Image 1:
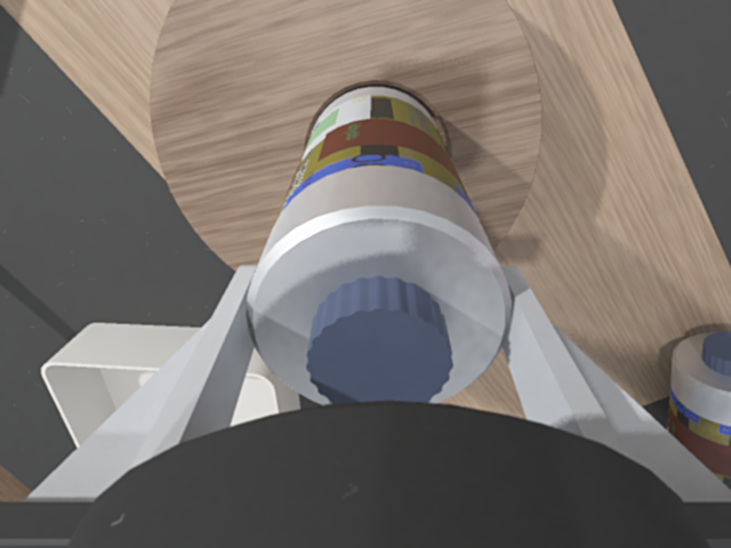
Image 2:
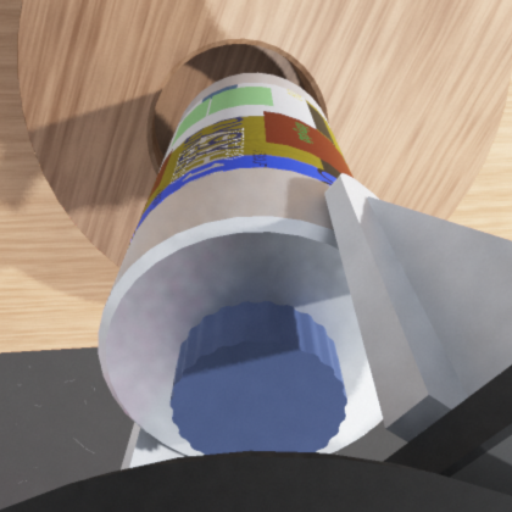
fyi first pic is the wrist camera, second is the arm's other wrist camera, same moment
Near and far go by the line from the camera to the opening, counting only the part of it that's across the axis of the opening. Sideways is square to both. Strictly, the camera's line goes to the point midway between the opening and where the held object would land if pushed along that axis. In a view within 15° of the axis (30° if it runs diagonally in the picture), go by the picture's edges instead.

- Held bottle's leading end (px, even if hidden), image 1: [375, 155]
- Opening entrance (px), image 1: [377, 160]
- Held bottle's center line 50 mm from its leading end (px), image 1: [376, 196]
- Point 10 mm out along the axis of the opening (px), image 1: [375, 165]
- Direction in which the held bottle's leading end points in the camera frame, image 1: [0.00, -0.54, 0.84]
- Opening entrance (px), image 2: [239, 139]
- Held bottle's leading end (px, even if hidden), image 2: [253, 155]
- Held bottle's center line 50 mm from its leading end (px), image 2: [254, 204]
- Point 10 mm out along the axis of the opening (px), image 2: [241, 145]
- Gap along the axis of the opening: 13.3 mm
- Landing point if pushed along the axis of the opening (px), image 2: [249, 147]
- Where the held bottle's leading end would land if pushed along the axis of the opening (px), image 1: [377, 149]

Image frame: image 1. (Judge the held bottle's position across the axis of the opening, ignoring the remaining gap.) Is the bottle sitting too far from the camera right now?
No

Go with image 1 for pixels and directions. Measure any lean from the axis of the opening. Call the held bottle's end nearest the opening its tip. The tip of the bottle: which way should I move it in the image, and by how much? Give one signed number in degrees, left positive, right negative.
-6.7°

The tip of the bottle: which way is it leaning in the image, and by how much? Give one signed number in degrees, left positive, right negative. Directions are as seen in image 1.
6.7°

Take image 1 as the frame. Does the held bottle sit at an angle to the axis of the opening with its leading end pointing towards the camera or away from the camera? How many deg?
Towards, 1.7°

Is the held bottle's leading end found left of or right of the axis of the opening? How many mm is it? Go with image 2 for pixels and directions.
Right, 2.7 mm

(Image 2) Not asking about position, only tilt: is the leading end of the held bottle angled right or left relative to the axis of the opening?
Right

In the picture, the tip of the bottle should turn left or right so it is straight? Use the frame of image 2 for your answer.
left
